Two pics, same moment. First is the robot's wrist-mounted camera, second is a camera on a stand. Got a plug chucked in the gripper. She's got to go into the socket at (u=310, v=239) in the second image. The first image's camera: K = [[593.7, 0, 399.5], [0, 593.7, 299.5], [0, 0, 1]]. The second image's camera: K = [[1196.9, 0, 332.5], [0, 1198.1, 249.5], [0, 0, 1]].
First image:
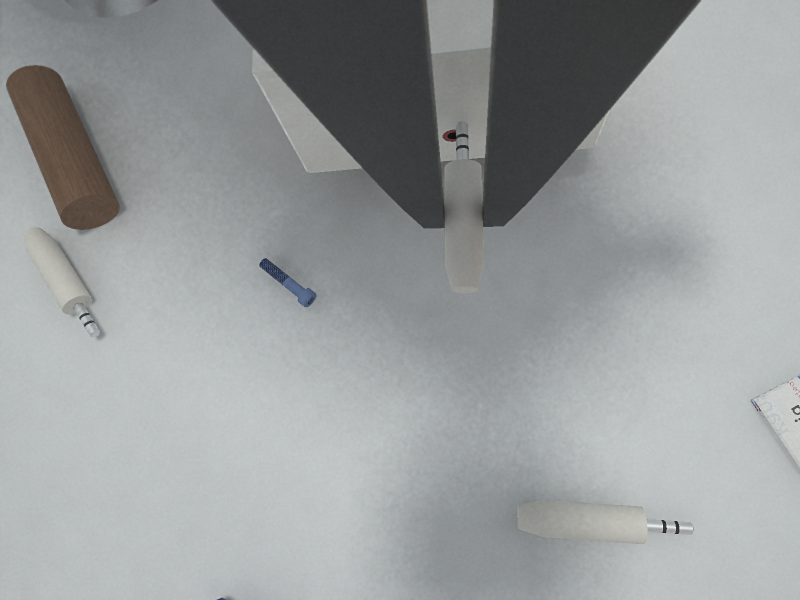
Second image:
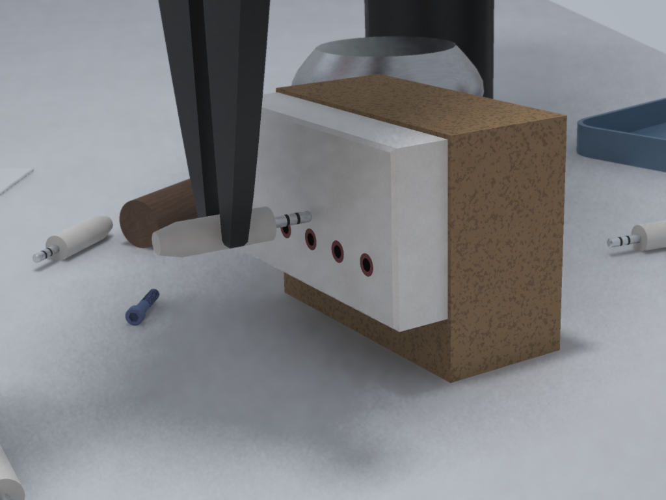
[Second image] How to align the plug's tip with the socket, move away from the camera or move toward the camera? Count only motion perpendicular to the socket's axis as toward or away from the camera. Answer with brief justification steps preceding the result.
The second image: tip at x=310, y=216, socket at x=310, y=239
The first image: tip at x=462, y=123, socket at x=453, y=135
Let g be the gap along the axis, d the offset away from the second image's camera, and s the offset downward in the second image
s ≈ -7.0 mm
In the second image it looks -1.3 mm out along the axis: 0.87 g + 0.49 d + 0.01 s = -1.3
In the first image it looks 2.6 mm across the axis (right is positive): -0.95 d + 0.31 s = 2.6
Solving: g = 1.4 mm, d = -5.0 mm
So: Away
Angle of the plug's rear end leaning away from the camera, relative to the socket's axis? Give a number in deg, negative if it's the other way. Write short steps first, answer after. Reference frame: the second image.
If it were straight, the plug would be seen about 61° from end-on
It's seen about 64° from end-on
Its rear end leans 64 - 61 = 3° away from the camera, so its tip points toward the camera
So: 3
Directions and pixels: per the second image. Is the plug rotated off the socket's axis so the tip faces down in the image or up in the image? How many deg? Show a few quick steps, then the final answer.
Tip at x=310, y=216
30 mm back along its center line: x=219, y=232
If it were straight, that would be at x=221, y=233
The difference has a component of 1.8 px up in the image
At about 3.44 px/mm, that's 1.8 / 3.44 = 0.5 mm
Its rear end leans asin(0.5 / 30) = 1° that way, so its tip points down in the image
So: Down, 1°
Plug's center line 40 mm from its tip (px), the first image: x=464, y=255
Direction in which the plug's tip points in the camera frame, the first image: [0.01, -0.96, 0.26]
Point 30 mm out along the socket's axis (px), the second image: x=223, y=257
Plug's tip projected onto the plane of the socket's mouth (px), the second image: x=314, y=215
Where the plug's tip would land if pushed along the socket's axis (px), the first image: x=461, y=119
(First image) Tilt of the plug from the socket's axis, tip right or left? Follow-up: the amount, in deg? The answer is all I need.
Right, 3°
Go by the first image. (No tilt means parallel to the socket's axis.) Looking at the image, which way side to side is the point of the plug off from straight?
Right
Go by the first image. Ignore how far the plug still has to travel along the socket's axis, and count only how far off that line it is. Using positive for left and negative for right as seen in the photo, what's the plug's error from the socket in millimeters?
-2.6 mm
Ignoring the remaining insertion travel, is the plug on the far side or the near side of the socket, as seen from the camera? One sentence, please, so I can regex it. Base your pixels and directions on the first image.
It is on the near side.
